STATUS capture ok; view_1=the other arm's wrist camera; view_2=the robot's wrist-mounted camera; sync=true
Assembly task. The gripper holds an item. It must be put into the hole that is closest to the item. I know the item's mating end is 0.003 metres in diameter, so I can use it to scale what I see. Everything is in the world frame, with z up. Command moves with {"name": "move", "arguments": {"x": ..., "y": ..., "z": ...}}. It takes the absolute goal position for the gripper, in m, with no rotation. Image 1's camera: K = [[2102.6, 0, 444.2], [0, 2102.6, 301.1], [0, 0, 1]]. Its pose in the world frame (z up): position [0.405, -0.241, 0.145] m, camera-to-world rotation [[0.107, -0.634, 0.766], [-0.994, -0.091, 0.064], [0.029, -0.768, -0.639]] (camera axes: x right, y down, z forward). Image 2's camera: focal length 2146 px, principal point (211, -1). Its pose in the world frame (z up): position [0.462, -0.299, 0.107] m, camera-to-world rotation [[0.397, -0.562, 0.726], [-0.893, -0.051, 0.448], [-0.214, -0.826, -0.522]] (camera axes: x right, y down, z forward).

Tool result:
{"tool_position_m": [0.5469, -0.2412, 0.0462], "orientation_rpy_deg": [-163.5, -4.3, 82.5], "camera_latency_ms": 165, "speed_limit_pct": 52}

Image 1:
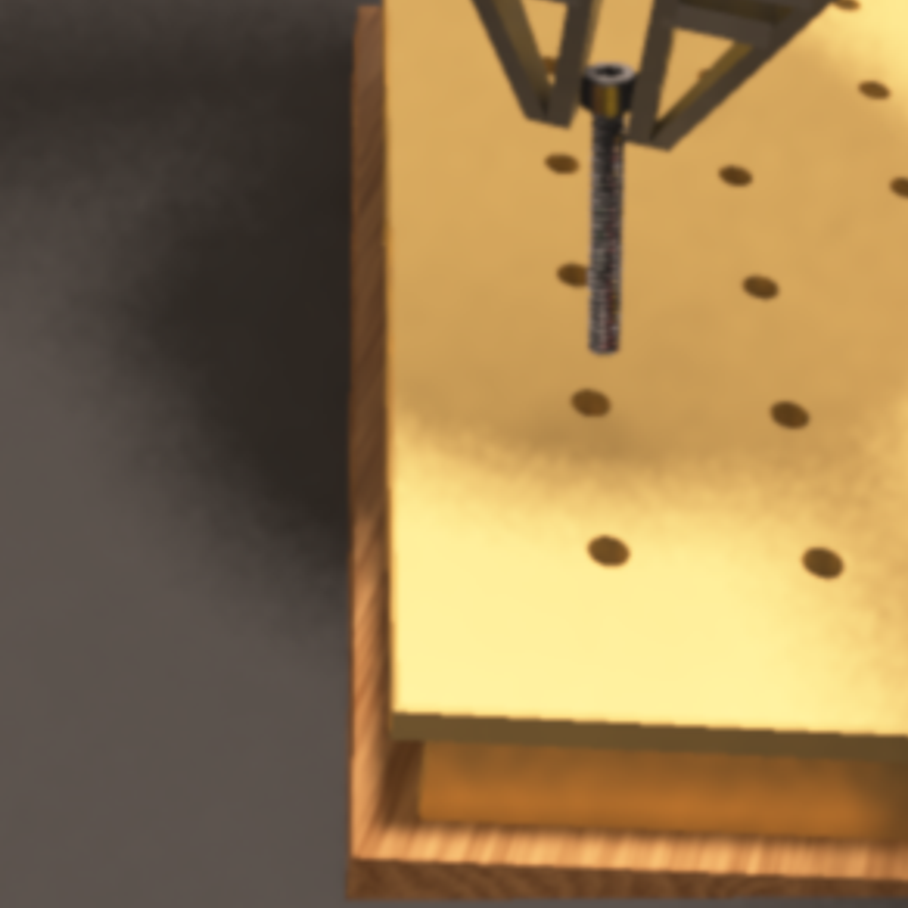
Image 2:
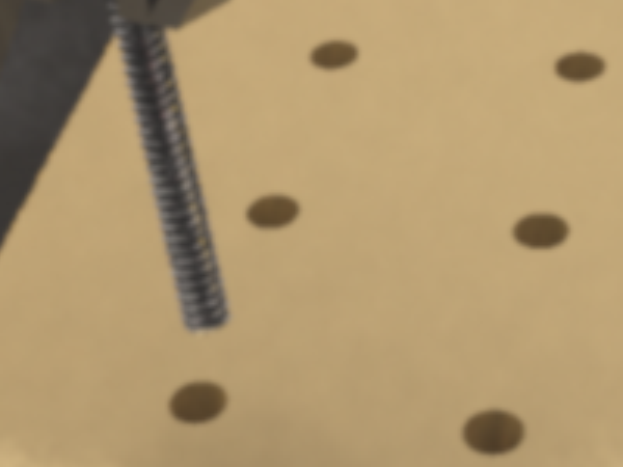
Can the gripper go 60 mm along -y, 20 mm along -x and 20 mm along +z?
{"name": "move", "arguments": {"x": 0.5269, "y": -0.3012, "z": 0.0662}}

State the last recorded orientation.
[-163.5, -4.3, 82.5]

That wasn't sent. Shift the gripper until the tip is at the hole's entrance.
{"name": "move", "arguments": {"x": 0.5446, "y": -0.2405, "z": 0.0418}}
